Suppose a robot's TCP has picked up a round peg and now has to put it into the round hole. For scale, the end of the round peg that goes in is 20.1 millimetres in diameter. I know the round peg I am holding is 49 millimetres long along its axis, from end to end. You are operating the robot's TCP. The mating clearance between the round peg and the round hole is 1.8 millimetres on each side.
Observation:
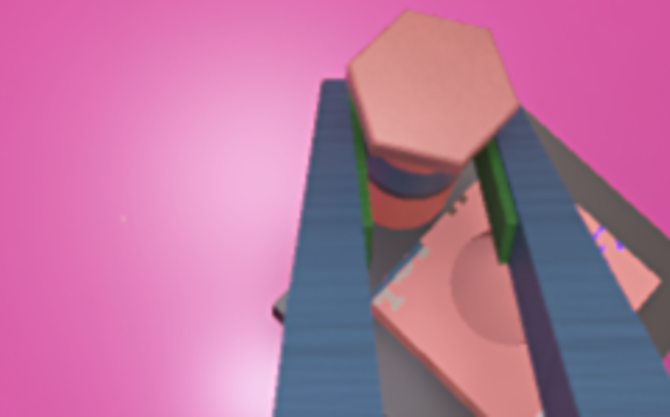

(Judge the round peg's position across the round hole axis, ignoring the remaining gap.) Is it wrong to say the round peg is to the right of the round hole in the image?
Yes
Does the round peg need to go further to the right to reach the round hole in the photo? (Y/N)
Y
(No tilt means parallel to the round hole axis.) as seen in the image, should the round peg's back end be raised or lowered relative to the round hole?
it should be lowered.
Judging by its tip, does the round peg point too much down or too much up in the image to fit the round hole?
down
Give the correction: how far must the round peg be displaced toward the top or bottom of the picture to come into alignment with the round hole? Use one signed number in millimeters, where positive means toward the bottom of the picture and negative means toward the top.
+19.9 mm
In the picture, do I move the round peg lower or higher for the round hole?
Move it lower in the picture.
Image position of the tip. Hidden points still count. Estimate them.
(399, 180)
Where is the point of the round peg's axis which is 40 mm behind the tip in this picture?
(426, 104)
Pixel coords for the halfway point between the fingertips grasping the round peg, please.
(409, 94)
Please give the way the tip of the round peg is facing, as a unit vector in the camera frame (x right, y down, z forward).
[-0.02, 0.38, 0.92]
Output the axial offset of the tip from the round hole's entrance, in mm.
8.8 mm
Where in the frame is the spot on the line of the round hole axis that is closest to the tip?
(518, 280)
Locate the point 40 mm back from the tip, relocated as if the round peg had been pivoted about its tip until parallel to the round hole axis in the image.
(432, 127)
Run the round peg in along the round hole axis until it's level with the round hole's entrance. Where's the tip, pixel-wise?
(394, 189)
